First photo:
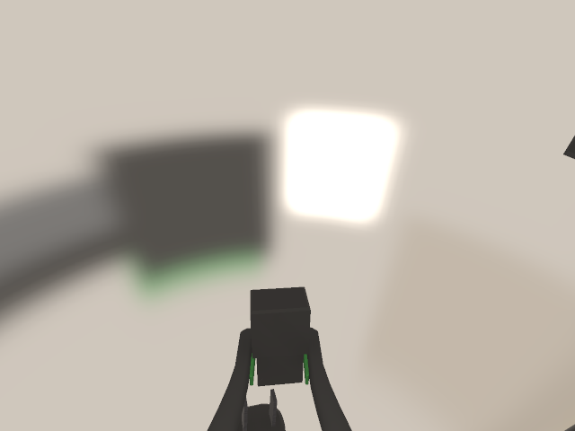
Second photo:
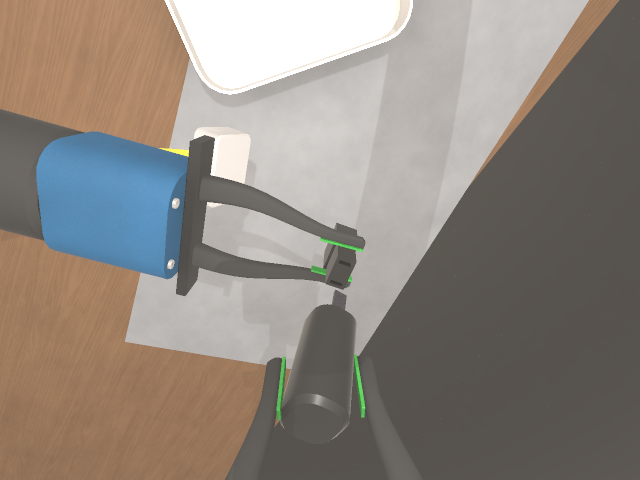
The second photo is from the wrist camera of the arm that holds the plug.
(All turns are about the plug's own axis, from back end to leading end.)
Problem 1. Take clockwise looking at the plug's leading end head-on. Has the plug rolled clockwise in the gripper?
No
